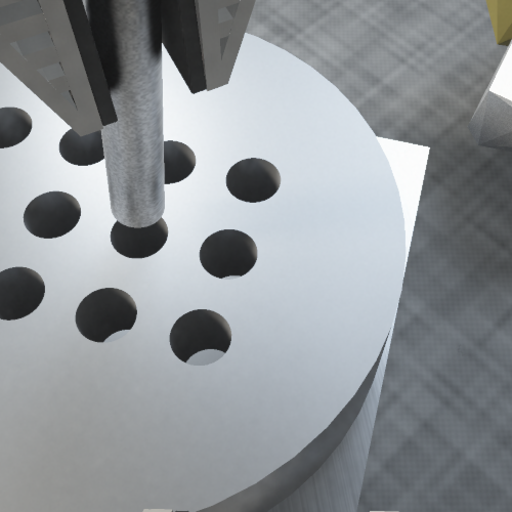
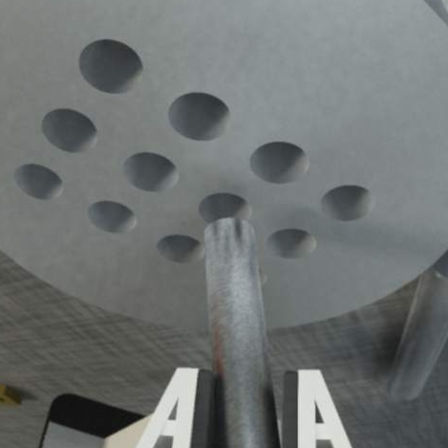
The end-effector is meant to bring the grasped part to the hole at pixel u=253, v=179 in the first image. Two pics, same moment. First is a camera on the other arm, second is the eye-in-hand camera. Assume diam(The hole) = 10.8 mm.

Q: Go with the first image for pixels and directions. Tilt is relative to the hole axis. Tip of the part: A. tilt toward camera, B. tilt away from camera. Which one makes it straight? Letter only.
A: B
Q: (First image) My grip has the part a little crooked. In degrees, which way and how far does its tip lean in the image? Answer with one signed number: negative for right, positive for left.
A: 8°
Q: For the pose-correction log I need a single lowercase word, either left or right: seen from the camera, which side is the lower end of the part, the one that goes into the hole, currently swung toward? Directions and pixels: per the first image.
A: left
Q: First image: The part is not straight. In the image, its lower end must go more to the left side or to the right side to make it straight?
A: right
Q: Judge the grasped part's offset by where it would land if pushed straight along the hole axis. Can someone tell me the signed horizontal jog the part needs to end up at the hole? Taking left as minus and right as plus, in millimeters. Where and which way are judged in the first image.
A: +22 mm
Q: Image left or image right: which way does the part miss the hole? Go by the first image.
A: Image left
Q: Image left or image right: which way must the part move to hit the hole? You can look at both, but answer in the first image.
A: Image right
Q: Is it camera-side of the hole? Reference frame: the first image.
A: Yes.
